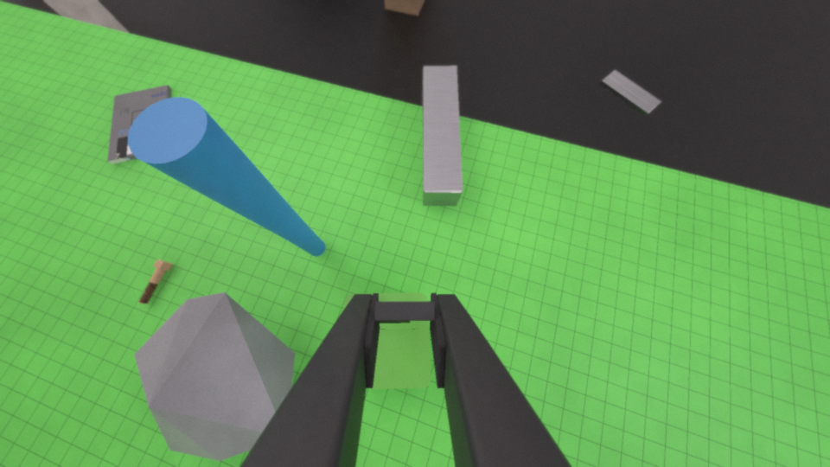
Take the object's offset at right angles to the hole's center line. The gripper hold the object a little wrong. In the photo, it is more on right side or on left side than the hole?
Right side
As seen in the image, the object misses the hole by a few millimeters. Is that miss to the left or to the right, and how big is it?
To the right, 7.2 mm
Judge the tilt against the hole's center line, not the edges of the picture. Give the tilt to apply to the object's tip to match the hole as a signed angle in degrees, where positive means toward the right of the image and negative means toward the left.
+2°
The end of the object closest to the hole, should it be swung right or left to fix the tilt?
It should be swung right.
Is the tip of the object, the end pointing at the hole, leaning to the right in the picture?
No
